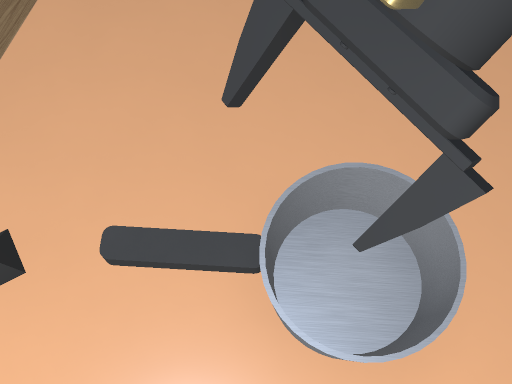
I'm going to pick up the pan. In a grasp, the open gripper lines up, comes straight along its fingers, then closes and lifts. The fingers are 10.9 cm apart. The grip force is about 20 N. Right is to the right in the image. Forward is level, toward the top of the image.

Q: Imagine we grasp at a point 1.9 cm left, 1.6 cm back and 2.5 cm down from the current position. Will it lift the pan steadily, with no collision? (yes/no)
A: no
